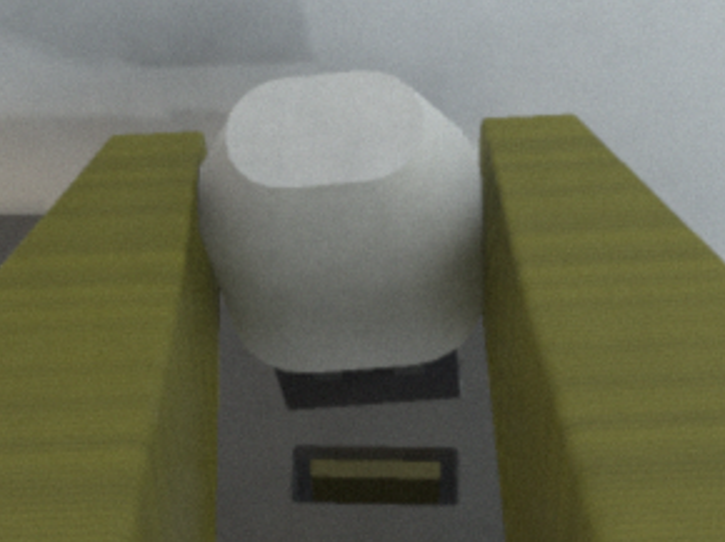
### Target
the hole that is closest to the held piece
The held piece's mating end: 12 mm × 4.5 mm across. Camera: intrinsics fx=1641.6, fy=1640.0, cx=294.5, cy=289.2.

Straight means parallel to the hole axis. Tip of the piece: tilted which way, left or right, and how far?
4° to the right
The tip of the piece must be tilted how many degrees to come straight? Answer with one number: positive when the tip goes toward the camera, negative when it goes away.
+6°
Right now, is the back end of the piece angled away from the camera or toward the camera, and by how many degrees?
Toward the camera, 6 degrees
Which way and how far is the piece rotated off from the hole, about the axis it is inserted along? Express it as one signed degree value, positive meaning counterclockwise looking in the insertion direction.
+4°
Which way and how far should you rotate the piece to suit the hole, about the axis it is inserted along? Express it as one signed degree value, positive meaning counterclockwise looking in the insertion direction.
-4°
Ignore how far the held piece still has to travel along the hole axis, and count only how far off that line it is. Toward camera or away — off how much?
1.7 mm away from the camera.
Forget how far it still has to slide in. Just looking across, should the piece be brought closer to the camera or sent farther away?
closer
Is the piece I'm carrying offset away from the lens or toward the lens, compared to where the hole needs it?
It's offset away from the lens.
